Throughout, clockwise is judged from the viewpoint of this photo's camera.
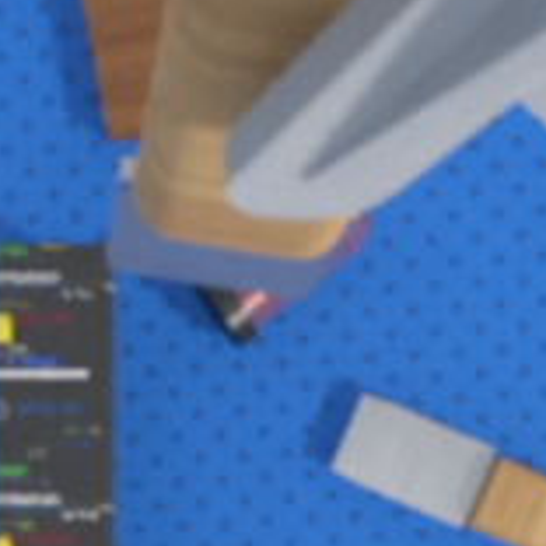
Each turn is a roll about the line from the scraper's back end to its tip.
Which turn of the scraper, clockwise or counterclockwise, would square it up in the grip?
counterclockwise

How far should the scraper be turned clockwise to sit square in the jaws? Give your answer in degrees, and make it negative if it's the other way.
-10.0
